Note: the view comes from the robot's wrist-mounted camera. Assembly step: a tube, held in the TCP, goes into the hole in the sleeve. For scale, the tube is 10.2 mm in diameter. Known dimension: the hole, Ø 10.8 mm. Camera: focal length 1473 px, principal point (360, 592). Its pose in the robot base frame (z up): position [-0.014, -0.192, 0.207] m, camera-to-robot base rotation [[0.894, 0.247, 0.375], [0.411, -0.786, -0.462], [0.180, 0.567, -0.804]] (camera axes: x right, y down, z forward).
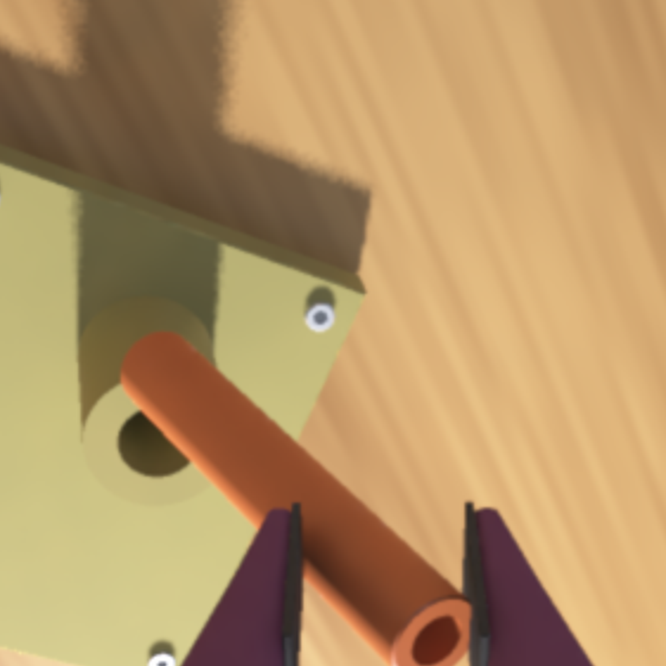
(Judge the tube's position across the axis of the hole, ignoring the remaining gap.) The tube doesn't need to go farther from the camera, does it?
Yes, it does.
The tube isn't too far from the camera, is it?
No, it isn't.
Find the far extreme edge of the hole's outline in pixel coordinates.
(163, 477)
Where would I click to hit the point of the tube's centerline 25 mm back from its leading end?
(250, 459)
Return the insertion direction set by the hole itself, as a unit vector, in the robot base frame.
[0.00, 0.00, -1.00]
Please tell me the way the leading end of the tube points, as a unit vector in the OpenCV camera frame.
[-0.52, -0.52, 0.68]
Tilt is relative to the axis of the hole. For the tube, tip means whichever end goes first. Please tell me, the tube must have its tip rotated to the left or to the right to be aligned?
To the right.
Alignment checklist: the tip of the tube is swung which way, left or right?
left
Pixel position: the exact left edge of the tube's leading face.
(121, 380)
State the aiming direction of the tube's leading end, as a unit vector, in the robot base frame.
[-0.34, -0.12, -0.93]
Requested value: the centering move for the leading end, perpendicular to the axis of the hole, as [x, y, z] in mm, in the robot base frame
[4.6, -11.6, 0.0]
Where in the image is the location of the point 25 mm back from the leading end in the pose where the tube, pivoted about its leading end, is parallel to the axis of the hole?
(173, 467)
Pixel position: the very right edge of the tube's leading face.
(193, 356)
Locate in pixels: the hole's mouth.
(158, 442)
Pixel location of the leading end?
(157, 368)
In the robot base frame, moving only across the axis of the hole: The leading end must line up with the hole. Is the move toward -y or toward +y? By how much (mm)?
12 mm -y
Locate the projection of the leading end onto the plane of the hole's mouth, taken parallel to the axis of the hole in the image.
(155, 356)
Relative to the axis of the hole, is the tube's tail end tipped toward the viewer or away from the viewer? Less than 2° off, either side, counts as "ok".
away
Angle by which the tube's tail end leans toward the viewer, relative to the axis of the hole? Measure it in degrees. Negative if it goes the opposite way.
-3.4
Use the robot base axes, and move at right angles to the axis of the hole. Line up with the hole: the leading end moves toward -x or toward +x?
+x
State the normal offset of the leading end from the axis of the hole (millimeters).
12
